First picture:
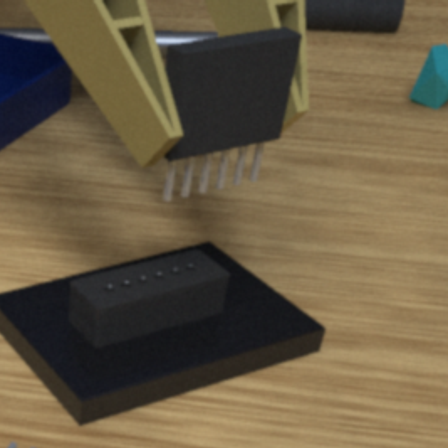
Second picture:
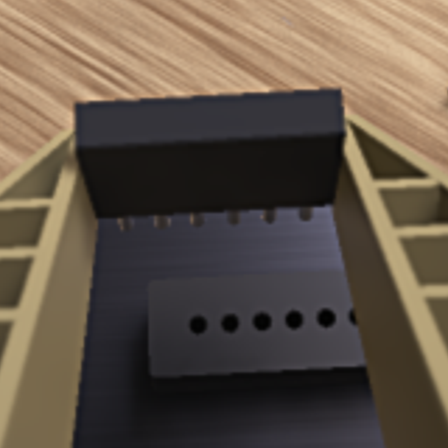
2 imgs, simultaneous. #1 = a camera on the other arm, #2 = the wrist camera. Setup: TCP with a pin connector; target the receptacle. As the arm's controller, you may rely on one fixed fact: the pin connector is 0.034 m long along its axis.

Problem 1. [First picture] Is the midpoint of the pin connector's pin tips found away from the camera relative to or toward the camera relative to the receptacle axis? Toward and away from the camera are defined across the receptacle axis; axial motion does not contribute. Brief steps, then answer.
The first picture: bottom at x=211, y=189, receptacle at x=150, y=277
The second picture: bottom at x=215, y=219, receptacle at x=277, y=320
Let g be the gap along the axis, d the offset away from the first picture's camera, and s the offset to the right in the first picture
s ≈ 11.9 mm
In the first picture it looks 21.9 mm out along the axis: 0.87 g + 0.49 d - 0.01 s = 21.9
In the second picture it looks 12.8 mm out along the axis: 0.27 g - 0.86 d + 0.44 s = 12.8
Solving: g = 25.7 mm, d = -0.7 mm
Answer: toward
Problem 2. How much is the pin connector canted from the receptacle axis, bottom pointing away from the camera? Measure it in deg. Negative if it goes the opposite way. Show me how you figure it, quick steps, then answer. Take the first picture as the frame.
If it were straight, the pin connector would be seen about 66° from end-on
It's seen about 66° from end-on
Its top leans 66 - 66 = 0°
Answer: 0
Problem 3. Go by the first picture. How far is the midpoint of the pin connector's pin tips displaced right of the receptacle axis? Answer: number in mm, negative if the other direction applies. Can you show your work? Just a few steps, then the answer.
Bottom at x=211, y=189, receptacle at x=150, y=277
Gap along the axis ≈ 25.7 mm
Pushed straight in, it lands at x=195, y=284
Its miss has a component of 45.4 px right
Scale that way ≈ 3.82 px/mm
Offset = 45.4 / 3.82 = 11.9 mm
Answer: 11.9
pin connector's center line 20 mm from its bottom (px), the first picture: x=225, y=104
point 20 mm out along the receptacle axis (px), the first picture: x=159, y=205
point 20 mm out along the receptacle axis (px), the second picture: x=282, y=282
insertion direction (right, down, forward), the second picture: [0.01, 0.48, 0.88]
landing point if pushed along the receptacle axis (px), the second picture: x=218, y=275
